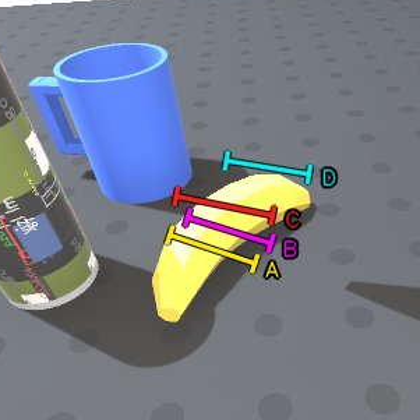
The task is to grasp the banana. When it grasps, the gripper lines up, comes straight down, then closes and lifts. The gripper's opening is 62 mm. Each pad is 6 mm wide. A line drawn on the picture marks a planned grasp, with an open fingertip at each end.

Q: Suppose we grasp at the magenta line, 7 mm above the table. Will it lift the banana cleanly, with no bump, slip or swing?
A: Yes.
